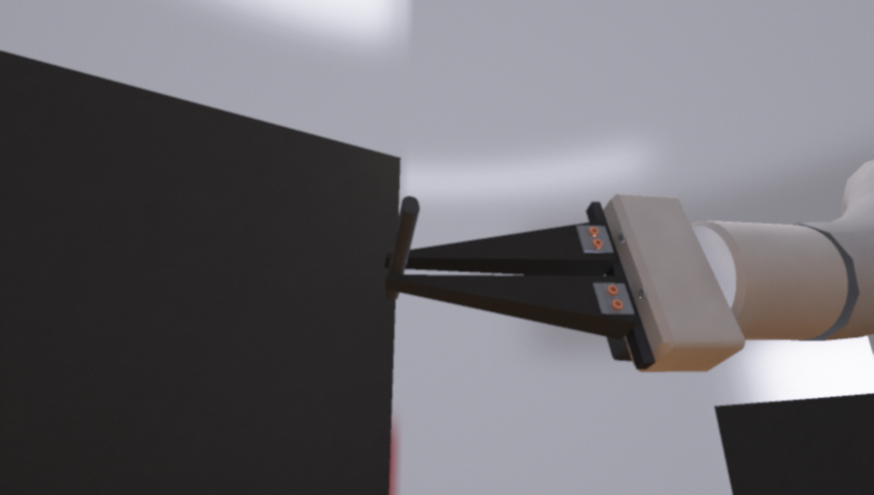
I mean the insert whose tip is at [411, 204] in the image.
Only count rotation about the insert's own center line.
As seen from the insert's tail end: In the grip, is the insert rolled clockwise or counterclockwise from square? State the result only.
Clockwise
